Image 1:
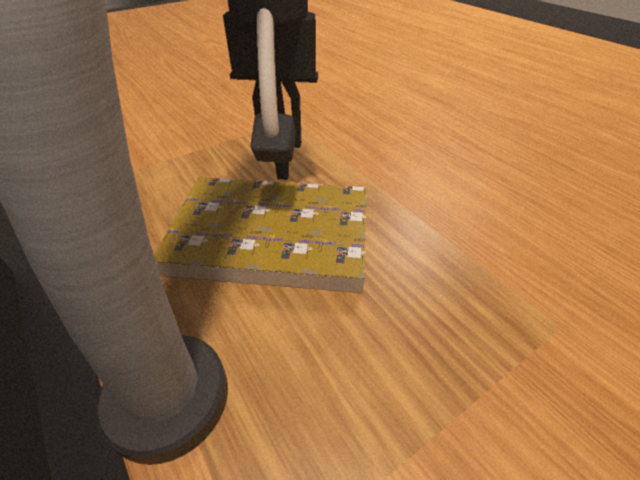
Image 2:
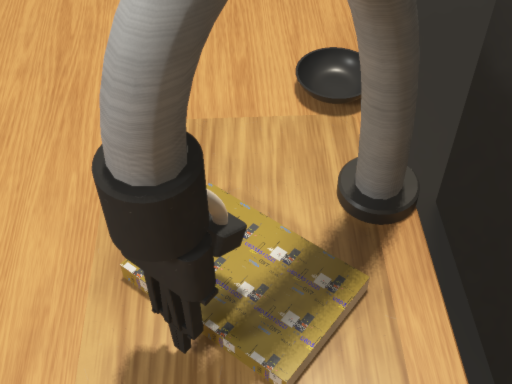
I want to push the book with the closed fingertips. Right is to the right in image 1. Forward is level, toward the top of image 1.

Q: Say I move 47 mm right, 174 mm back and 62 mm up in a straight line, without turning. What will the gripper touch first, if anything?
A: The book
